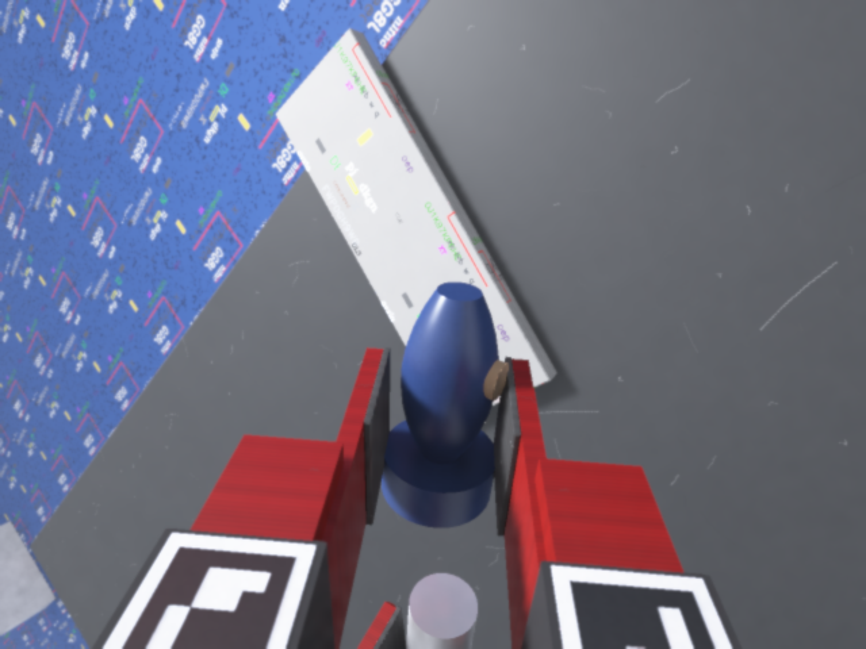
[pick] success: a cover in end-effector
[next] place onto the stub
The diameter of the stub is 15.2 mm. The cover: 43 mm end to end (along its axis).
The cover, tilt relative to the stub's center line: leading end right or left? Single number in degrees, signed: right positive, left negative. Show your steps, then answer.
Leading end at [436, 484]
30 mm back along its center line: [451, 359]
If it were straight, that would be at [447, 360]
The difference has a component of 3.5 px right
At about 5.66 px/mm, that's 3.5 / 5.66 = 0.6 mm
Its tail end leans asin(0.6 / 30) = 1° that way, so its leading end points left
Answer: -1
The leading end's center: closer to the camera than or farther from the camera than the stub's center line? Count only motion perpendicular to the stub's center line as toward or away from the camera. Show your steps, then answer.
Leading end at [436, 484], stub at [443, 604]
Gap along the axis ≈ 29.6 mm
Pushed straight on, it lands at [427, 577]
Its miss has a component of 23.9 px farther from the camera
Scale that way ≈ 4.09 px/mm
Offset = 23.9 / 4.09 = 5.8 mm
Answer: Farther
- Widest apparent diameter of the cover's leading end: 109 px
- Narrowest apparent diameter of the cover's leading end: 81 px
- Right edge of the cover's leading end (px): [490, 492]
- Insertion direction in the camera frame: [-0.07, 0.88, 0.48]
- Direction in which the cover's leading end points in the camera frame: [-0.09, 0.88, 0.47]
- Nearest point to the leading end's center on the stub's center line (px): [455, 509]
